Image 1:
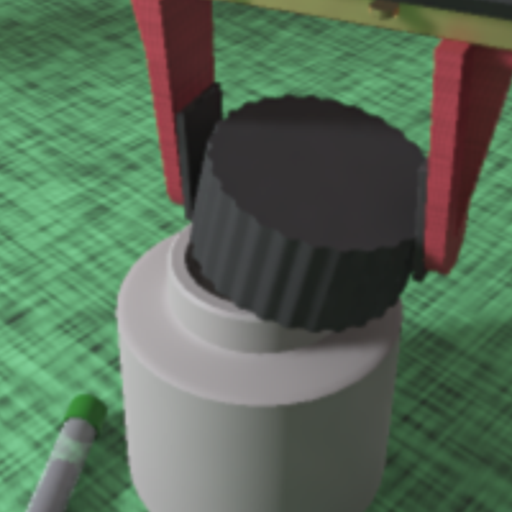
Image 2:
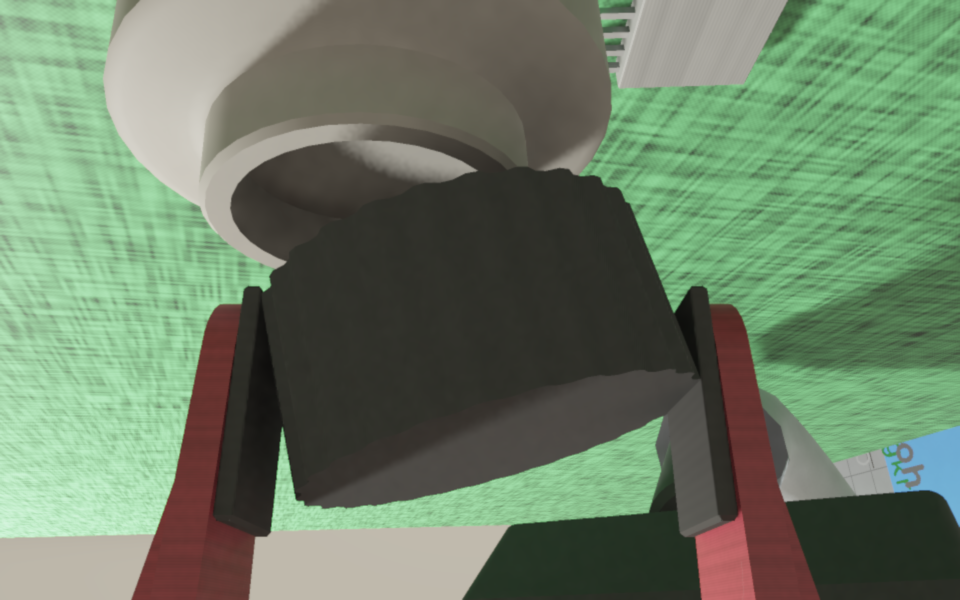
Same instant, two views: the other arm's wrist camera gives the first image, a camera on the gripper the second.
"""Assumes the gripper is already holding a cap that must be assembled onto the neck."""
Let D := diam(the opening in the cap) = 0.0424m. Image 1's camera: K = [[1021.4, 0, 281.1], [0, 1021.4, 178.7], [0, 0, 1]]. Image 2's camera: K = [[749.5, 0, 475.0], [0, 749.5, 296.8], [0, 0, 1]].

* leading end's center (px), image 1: (300, 246)
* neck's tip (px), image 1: (261, 255)
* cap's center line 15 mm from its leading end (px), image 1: (317, 193)
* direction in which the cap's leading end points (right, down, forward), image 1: [-0.21, 0.75, 0.63]
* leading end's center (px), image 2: (452, 276)
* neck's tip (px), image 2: (369, 219)
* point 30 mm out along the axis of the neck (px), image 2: (369, 460)
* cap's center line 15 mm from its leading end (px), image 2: (485, 389)
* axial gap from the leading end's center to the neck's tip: 7.4 mm
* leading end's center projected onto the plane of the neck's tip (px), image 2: (449, 223)
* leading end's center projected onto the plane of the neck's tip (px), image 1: (299, 274)

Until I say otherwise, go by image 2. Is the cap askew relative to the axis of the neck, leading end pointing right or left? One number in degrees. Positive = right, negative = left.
-12

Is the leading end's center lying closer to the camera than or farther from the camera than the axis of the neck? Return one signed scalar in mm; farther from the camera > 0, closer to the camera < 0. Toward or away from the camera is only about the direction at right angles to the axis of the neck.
1.4

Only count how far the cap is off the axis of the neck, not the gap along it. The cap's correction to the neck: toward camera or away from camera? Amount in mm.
Toward camera, 1.4 mm.

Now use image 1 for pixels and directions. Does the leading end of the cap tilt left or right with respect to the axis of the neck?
left

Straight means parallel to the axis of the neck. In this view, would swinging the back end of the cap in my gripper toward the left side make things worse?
No

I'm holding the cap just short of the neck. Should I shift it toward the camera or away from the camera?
I should shift it away from the camera.
